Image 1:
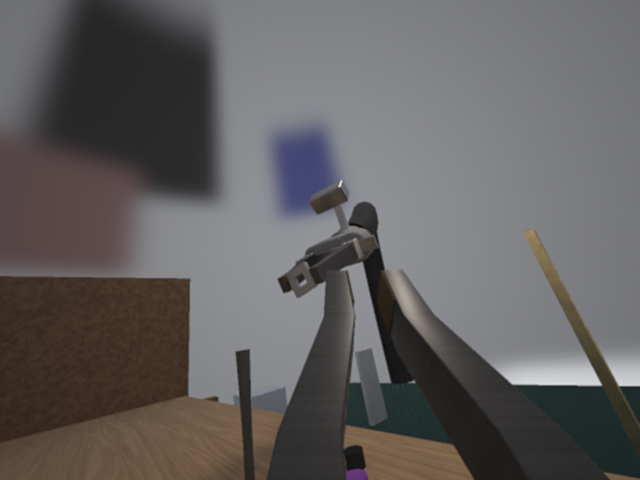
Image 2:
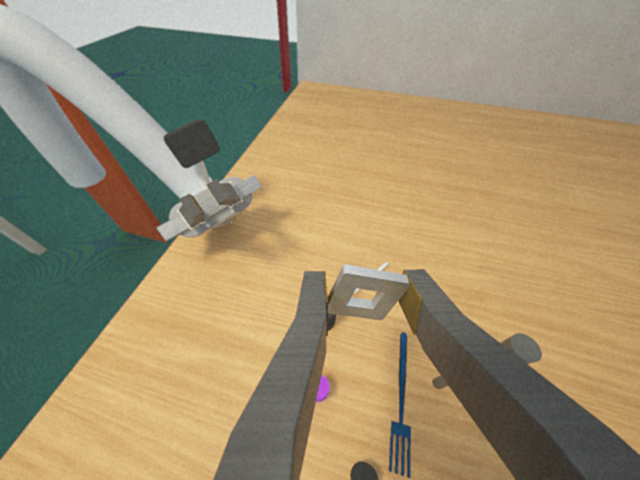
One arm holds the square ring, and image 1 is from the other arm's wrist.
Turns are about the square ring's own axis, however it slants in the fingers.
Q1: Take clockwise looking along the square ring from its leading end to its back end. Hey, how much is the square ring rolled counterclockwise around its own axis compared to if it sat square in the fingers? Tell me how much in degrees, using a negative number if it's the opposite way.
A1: 15.3
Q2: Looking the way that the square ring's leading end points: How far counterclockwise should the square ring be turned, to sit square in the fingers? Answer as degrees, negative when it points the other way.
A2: 15.3
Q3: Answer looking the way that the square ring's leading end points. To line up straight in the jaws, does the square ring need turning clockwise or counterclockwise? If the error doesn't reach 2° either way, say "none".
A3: counterclockwise
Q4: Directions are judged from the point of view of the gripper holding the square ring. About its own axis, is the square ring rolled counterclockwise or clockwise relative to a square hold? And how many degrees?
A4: clockwise, 15.3°
